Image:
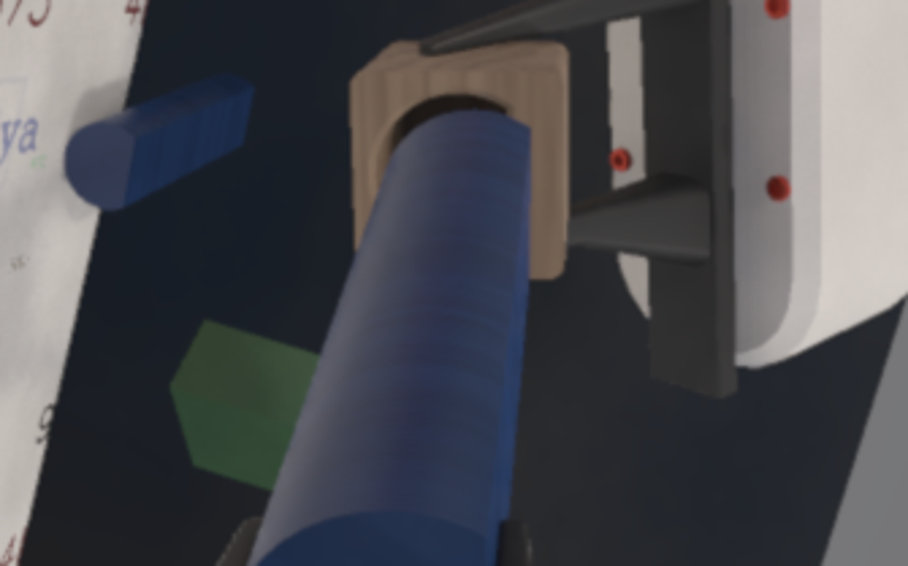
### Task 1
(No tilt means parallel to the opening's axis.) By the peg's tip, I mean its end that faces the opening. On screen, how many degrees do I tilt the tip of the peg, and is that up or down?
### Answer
10°, down

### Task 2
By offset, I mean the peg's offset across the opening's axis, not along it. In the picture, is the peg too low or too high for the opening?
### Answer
It's too high in the picture.

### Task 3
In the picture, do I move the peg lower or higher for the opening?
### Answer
Move it lower in the picture.

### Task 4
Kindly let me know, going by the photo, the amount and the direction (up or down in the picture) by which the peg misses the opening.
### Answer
Up, 3.1 mm

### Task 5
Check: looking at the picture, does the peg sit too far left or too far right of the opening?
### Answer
Too far right

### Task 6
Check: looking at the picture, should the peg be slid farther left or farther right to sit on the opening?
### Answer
Farther left
